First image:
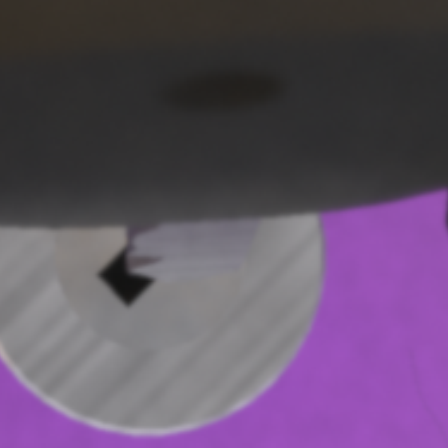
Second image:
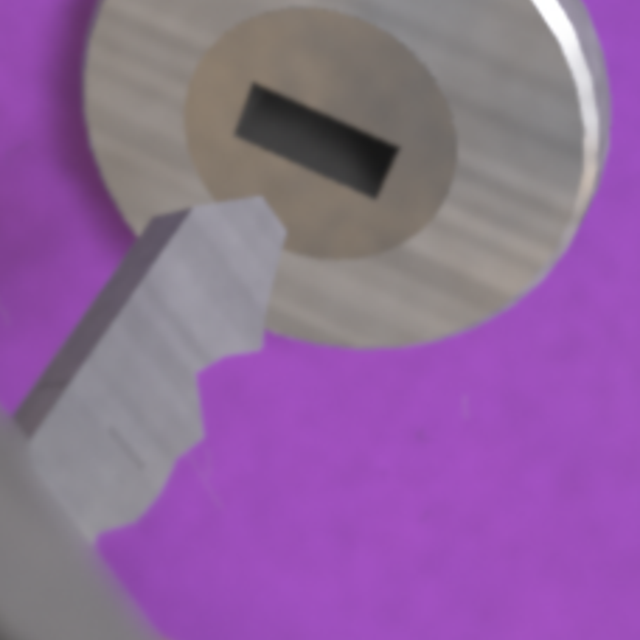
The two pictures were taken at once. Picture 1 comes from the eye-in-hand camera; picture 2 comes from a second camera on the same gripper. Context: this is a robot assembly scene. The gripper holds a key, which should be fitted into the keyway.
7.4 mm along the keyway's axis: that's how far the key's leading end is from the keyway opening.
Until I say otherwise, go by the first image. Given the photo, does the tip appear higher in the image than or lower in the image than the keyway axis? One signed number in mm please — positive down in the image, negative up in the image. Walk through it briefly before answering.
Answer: Tip at [180, 261], keyway at [151, 253]
Gap along the axis ≈ 7.4 mm
Pushed straight in, it lands at [161, 260]
Its miss has a component of 7.4 px down in the image
Scale that way ≈ 15.53 px/mm
Offset = 7.4 / 15.53 = 0.5 mm
=> +0.5
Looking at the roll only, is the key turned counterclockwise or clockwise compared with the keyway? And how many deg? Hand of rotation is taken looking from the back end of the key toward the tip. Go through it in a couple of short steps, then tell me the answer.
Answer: Across its tip, its midline runs from [164, 262] to [196, 260]
Matched to the keyway, that would run from [168, 272] to [191, 249]
So it's rolled about 41° clockwise
=> Clockwise, 41°
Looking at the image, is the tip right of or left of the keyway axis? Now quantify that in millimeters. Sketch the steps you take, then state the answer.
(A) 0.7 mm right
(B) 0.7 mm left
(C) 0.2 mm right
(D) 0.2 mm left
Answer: Tip at [180, 261], keyway at [151, 253]
Gap along the axis ≈ 7.4 mm
Pushed straight in, it lands at [161, 260]
Its miss has a component of 10.7 px right
Scale that way ≈ 15.35 px/mm
Offset = 10.7 / 15.35 = 0.7 mm
=> A
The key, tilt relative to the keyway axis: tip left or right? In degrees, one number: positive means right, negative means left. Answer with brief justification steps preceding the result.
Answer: Tip at [180, 261]
30 mm back along its center line: [204, 113]
If it were straight, that would be at [316, 268]
The difference has a component of 105.6 px left
At about 26.89 px/mm, that's 105.6 / 26.89 = 3.9 mm
Its back end leans asin(3.9 / 30) = 7° that way, so its tip points right
=> +7
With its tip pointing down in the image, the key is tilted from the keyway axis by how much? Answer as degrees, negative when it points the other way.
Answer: +11
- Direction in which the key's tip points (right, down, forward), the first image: [0.02, 0.24, 0.97]
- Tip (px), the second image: [252, 218]
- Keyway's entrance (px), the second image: [315, 140]
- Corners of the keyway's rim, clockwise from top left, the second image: [252, 80], [401, 146], [376, 200], [233, 135]
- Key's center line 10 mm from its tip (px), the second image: [131, 396]
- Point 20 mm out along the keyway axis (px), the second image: [120, 425]
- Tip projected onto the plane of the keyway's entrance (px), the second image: [317, 124]
